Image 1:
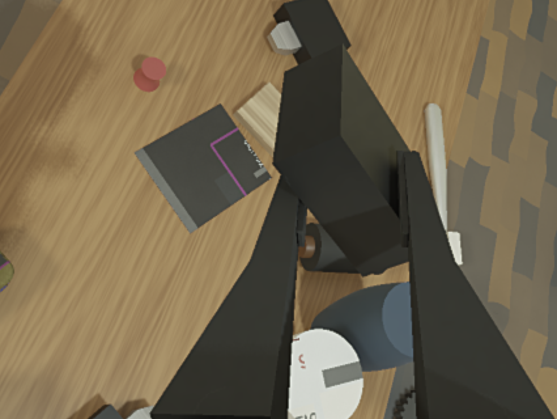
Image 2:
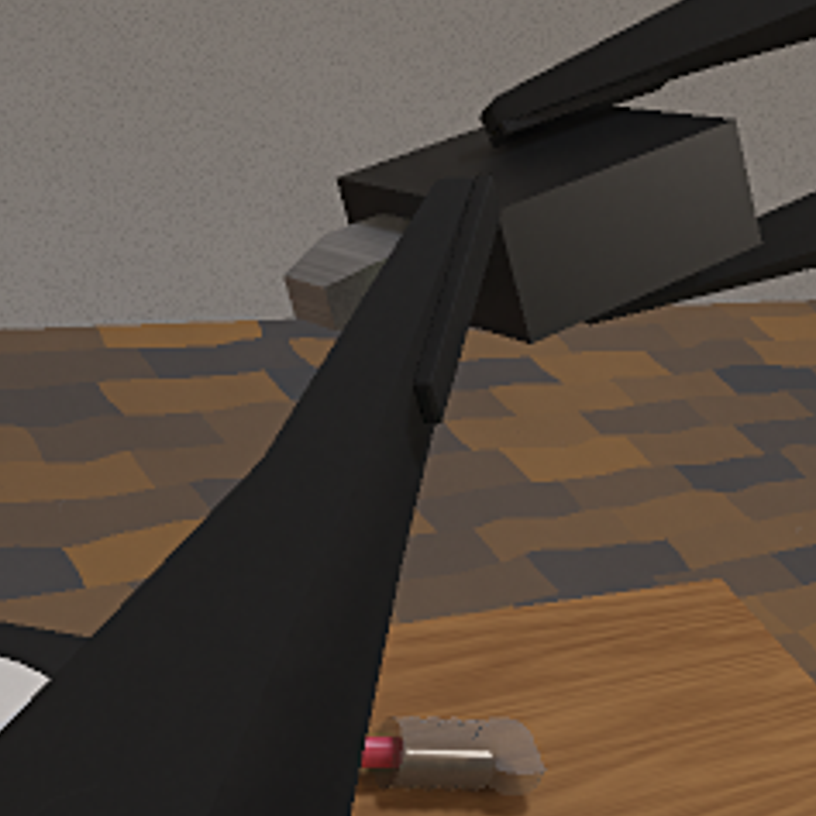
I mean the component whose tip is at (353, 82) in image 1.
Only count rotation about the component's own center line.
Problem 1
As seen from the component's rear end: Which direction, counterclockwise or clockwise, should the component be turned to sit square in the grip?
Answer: Clockwise

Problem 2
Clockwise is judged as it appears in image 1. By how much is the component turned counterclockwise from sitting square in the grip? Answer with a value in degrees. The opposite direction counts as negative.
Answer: 28

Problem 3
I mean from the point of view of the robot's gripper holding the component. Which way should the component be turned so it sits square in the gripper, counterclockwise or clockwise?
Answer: Clockwise

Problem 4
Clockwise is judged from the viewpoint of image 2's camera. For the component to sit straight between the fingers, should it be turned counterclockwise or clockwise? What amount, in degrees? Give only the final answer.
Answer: Counterclockwise, 28°
